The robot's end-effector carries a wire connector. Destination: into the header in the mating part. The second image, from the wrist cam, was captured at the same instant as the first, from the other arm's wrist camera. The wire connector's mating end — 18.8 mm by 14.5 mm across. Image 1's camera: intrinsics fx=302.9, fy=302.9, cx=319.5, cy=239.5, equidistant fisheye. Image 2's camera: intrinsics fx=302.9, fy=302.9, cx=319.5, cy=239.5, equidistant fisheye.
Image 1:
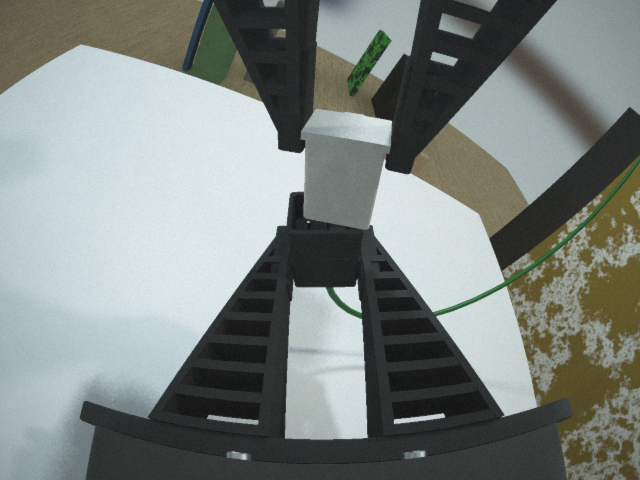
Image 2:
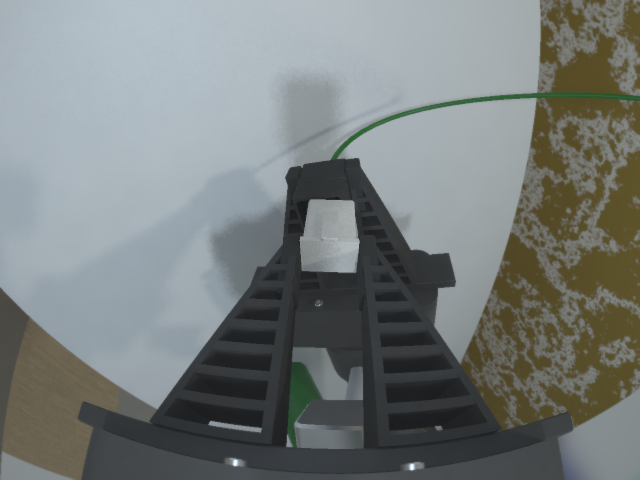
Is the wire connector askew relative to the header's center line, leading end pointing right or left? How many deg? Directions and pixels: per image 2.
Left, 3°

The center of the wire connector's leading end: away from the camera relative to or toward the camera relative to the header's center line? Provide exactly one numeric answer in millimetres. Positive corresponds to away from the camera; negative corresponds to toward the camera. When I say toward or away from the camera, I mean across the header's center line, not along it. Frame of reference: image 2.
-1.2

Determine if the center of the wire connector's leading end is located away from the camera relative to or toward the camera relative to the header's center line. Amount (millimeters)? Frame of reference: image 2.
Toward, 1.2 mm

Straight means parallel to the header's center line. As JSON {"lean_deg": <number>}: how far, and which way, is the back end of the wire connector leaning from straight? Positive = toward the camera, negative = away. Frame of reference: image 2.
{"lean_deg": 5}

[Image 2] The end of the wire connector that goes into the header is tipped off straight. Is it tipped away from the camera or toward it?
away

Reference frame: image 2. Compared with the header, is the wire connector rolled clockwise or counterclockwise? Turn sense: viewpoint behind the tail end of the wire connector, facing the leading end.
Clockwise

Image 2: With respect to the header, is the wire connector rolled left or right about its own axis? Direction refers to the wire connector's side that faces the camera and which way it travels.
Right

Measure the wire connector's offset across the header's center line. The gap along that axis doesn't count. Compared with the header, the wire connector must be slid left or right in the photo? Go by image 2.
Left

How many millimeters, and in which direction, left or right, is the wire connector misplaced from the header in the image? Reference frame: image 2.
4.2 mm, right
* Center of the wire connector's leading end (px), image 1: (339, 208)
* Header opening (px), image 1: (324, 211)
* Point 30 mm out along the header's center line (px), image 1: (323, 120)
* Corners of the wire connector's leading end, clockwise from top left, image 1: (314, 188), (373, 199), (368, 231), (302, 218)
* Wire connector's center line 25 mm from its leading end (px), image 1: (349, 131)
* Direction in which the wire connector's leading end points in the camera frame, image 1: [-0.05, 0.69, 0.72]
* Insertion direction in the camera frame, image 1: [0.02, 0.64, 0.77]
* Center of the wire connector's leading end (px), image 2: (331, 213)
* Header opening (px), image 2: (321, 212)
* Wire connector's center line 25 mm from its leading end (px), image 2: (329, 253)
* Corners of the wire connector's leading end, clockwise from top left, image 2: (308, 198), (354, 200), (352, 228), (309, 226)
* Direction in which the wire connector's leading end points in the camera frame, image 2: [0.06, -0.64, 0.76]
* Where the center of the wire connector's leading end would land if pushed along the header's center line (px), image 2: (331, 212)
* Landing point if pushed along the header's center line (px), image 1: (339, 211)

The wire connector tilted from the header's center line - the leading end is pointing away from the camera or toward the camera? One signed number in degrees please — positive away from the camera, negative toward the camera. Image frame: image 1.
-4

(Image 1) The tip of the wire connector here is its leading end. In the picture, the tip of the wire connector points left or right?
left
